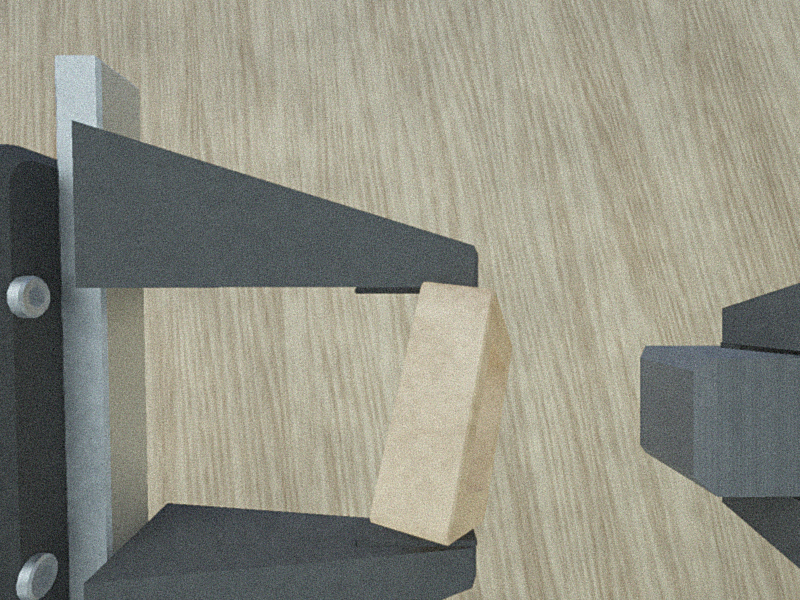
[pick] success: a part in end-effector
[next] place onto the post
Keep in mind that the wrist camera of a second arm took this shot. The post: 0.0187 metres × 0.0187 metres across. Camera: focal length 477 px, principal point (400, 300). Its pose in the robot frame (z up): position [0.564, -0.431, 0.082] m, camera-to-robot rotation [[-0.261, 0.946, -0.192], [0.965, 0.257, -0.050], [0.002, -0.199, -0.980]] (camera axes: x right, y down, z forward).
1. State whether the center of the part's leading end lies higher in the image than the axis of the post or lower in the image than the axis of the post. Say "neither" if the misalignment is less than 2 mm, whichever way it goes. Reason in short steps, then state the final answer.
Leading end at (488, 420), post at (663, 411)
Gap along the axis ≈ 28.1 mm
Pushed straight on, it lands at (684, 420)
Its miss has a component of 9.0 px down in the image
Scale that way ≈ 6.98 px/mm
Offset = 9.0 / 6.98 = 1.3 mm
=> neither
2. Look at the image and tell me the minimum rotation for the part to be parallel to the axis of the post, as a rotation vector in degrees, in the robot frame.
[-18, -5, 11]
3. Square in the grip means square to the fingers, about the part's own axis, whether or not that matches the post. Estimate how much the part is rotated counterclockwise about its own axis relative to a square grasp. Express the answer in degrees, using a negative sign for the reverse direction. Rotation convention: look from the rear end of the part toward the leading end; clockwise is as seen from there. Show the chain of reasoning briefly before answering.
Across its leading end, its midline runs from (469, 532) to (505, 321)
Square in the fingers, that would run from (476, 521) to (501, 317)
So it's rolled about 21° counterclockwise
=> 21
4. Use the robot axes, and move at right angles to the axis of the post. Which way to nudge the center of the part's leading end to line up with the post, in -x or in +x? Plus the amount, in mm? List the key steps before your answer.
Move down in the image ≈ -1.3 mm, along [0.96, 0.26, 0.04]
Move away from the camera ≈ 5.1 mm, along [0.04, 0.01, -1.00]
x: -1.3 × 0.96 + 5.1 × 0.04 = -1.0 mm
=> 1.0 mm -x
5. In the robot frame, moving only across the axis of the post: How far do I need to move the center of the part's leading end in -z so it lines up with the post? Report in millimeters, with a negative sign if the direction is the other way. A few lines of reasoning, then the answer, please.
Move down in the image ≈ -1.3 mm, along [0.96, 0.26, 0.04]
Move away from the camera ≈ 5.1 mm, along [0.04, 0.01, -1.00]
z: -1.3 × 0.04 + 5.1 × -1.0 = -5.2 mm
=> 5.2
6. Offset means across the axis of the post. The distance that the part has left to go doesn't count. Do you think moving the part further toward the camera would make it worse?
Yes
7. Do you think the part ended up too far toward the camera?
Yes
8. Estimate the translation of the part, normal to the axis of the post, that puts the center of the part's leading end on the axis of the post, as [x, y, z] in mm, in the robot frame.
[-1.0, -0.3, -5.2]
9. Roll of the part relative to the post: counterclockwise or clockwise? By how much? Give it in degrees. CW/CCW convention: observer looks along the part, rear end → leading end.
18° counterclockwise
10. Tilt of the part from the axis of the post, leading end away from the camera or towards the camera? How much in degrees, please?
18° towards
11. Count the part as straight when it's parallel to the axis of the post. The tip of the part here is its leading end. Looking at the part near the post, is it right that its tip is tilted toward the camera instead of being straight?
Yes
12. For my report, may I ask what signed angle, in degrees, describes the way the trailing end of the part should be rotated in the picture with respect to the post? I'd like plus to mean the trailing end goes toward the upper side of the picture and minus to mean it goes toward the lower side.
-12°
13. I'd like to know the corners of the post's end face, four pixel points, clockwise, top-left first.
(639, 358), (693, 371), (693, 476), (639, 444)
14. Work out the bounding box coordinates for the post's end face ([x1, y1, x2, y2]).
[639, 358, 693, 476]
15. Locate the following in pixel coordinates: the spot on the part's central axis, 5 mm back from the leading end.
(454, 413)
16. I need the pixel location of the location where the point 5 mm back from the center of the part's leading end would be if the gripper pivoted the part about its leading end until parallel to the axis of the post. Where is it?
(453, 420)
